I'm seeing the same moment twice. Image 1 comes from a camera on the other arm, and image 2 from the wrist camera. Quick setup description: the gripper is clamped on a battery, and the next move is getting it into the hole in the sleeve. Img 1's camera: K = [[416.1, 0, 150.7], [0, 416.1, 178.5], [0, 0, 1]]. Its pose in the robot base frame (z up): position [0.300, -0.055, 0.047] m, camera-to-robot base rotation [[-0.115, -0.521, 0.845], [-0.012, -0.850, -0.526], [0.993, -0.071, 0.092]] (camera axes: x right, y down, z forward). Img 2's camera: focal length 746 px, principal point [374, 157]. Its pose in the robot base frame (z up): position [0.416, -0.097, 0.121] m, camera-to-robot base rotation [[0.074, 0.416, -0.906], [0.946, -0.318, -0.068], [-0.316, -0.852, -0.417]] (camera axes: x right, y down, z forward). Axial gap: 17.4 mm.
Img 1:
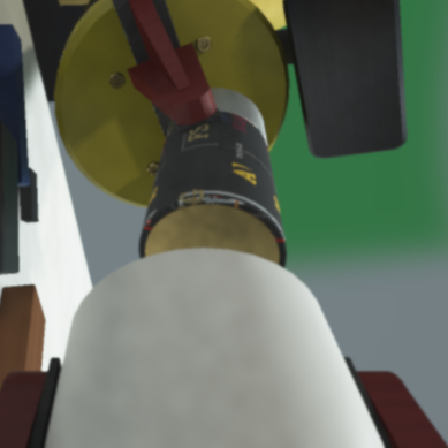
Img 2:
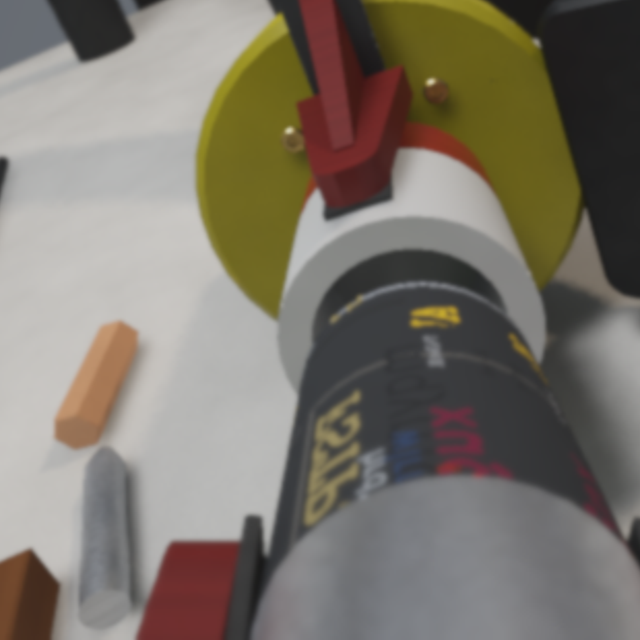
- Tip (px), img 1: [210, 257]
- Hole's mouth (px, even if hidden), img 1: [195, 346]
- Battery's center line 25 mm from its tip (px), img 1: [213, 181]
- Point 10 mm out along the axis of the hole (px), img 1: [189, 294]
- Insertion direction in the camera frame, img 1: [0.00, 0.50, -0.87]
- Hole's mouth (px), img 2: [411, 339]
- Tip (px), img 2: [419, 392]
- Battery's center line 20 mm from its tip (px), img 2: [435, 509]
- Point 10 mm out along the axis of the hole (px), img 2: [415, 385]
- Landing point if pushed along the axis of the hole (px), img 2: [411, 309]
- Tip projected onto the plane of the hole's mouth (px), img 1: [225, 340]

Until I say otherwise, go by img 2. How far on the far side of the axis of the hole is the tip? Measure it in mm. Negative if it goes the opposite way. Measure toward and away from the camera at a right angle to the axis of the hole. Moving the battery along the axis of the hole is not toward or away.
-4

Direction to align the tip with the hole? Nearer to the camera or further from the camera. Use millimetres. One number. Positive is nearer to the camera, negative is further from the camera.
-4

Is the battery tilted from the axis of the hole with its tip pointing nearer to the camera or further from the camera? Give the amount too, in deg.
9° further

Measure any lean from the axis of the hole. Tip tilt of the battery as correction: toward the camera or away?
As correction, the tip should be tilted 9° toward the camera.

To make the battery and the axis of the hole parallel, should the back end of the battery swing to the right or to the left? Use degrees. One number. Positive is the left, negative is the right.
+1

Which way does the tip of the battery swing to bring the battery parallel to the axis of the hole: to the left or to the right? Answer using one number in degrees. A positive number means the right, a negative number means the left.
+1

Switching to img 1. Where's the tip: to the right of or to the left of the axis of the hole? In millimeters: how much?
4 mm right

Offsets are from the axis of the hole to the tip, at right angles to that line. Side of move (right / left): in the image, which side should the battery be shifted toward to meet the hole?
Left

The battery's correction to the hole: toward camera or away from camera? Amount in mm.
Away from camera, 1 mm.
